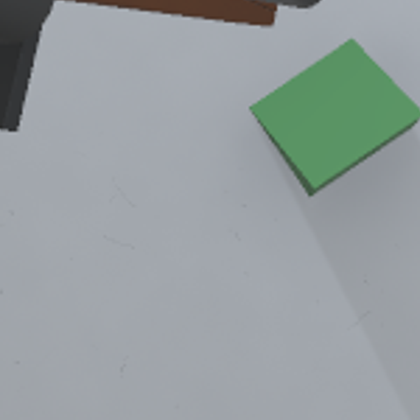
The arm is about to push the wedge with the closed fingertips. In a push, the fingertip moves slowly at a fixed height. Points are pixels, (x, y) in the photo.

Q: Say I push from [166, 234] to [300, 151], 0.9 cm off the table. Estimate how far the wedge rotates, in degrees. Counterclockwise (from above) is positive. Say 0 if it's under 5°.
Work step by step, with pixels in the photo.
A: In the photo, it goes mostly right.
The center of mass is at [341, 126].
The push's line passes through the center of mass.
Pushing right, through the center of mass, slides it with almost no turn.
Answer: 0
